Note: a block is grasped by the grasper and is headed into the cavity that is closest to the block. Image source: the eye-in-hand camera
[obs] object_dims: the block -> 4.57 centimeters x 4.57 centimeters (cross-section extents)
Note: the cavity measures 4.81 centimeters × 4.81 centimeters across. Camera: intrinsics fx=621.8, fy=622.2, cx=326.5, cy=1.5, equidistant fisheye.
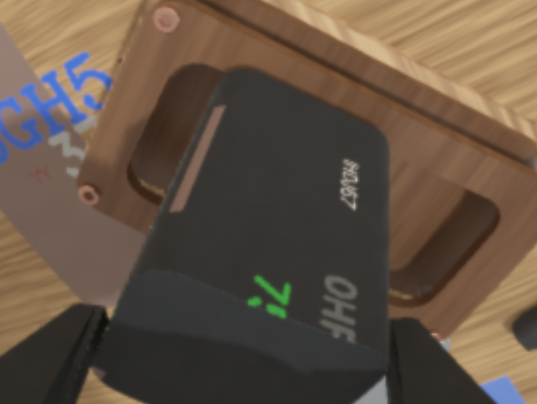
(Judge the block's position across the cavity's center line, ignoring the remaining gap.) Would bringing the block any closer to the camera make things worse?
Yes
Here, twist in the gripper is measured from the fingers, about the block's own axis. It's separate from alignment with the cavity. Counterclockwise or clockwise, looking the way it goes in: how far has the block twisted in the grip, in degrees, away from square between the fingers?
clockwise, 27 degrees
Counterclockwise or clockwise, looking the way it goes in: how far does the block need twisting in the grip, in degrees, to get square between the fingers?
counterclockwise, 27 degrees
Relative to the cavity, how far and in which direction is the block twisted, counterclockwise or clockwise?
It's twisted 2° counterclockwise.
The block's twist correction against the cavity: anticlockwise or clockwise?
The twist correction is clockwise.
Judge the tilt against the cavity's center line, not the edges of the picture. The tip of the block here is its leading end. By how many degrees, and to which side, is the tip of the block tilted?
2° to the right
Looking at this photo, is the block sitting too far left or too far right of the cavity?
It's sitting too far right.
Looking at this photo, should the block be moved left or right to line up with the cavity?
It should be moved left.
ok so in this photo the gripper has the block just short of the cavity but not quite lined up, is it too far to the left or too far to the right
too far to the right
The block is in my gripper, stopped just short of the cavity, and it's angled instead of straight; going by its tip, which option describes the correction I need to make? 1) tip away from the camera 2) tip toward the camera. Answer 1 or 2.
1
